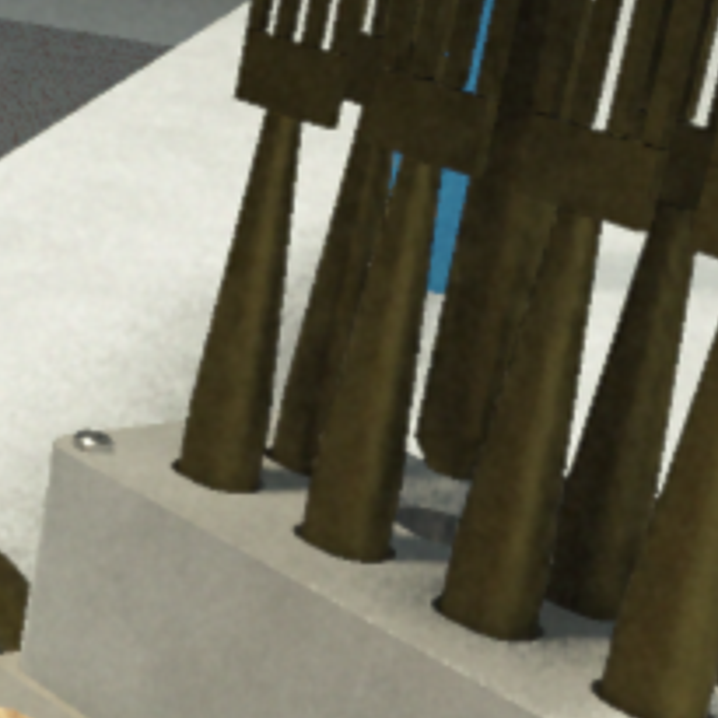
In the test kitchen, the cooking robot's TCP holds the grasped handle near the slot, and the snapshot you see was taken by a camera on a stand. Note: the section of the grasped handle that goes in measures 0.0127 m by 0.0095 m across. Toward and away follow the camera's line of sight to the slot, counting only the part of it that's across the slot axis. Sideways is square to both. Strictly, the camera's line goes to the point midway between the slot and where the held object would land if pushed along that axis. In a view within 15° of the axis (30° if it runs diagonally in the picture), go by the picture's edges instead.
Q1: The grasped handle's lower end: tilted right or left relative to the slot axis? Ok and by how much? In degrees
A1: 0°
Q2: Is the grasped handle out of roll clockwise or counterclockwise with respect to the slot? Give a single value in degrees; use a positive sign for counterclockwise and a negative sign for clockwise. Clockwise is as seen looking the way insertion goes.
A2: 11
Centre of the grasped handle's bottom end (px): [453, 471]
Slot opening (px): [438, 526]
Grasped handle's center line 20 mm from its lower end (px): [483, 336]
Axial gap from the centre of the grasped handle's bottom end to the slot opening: 8 mm
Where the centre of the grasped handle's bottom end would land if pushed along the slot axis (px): [440, 527]
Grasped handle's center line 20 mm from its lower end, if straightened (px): [482, 336]
